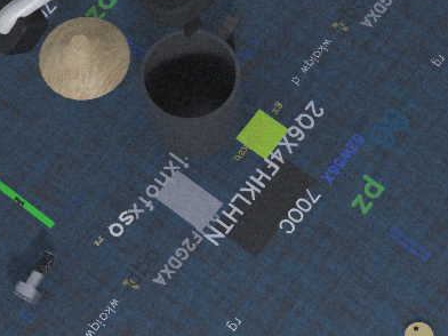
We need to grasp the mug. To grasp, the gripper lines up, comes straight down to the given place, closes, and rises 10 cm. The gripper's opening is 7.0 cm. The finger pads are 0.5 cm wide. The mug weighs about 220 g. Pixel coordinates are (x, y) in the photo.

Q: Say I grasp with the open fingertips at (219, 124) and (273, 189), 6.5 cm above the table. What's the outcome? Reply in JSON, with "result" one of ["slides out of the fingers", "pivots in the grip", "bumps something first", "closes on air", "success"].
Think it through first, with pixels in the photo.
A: Way in: a finger hits the mug at (213, 113).
Answer: {"result": "bumps something first"}
